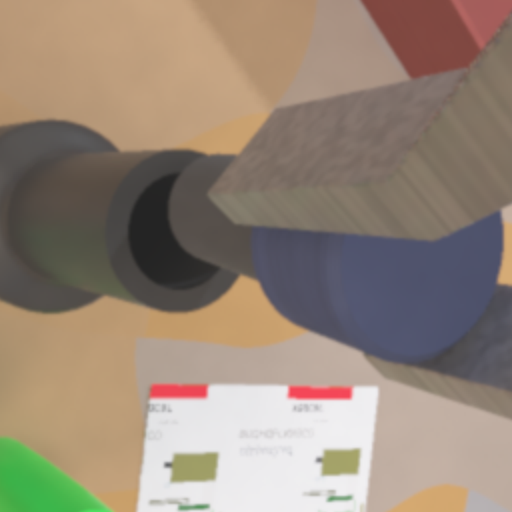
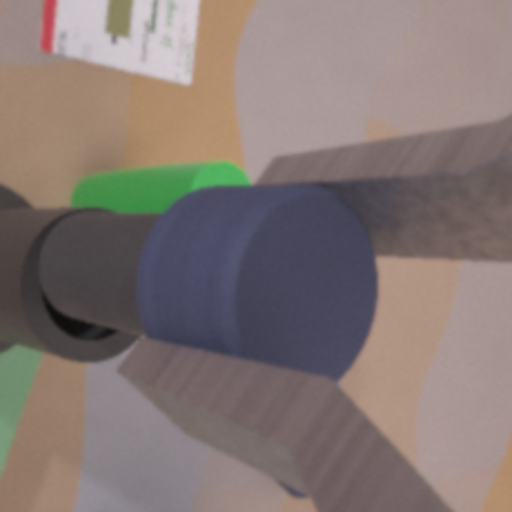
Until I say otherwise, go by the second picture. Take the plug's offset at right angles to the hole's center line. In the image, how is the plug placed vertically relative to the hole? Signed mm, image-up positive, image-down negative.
+3 mm
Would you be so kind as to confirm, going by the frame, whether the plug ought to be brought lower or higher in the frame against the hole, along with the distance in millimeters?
Lower, 3 mm
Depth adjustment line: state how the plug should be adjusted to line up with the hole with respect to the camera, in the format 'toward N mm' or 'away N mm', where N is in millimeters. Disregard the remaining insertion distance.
away 4 mm
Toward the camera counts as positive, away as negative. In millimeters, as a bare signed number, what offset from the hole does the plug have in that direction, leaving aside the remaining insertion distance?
4
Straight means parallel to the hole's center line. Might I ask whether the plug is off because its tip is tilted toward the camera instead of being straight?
Yes
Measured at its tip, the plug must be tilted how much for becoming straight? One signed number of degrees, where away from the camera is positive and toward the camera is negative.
+4°
